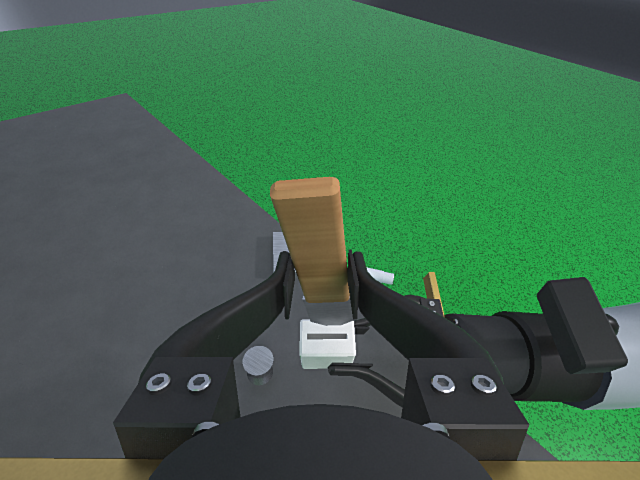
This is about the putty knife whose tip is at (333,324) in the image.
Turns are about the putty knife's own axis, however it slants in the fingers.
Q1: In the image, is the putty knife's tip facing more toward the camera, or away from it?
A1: Away
